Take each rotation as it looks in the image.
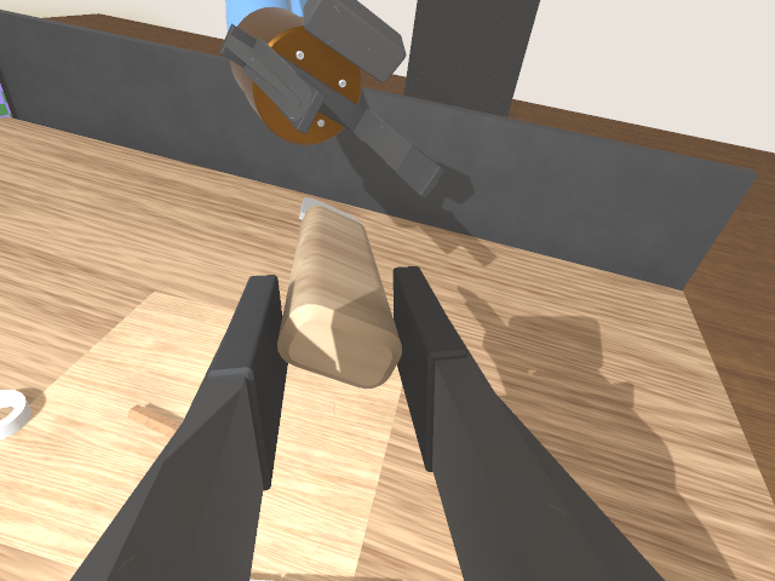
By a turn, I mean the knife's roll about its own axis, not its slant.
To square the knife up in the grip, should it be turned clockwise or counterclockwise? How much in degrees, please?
27° counterclockwise

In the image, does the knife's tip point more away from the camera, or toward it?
away

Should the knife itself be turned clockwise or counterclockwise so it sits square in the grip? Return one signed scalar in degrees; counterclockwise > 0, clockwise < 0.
+27
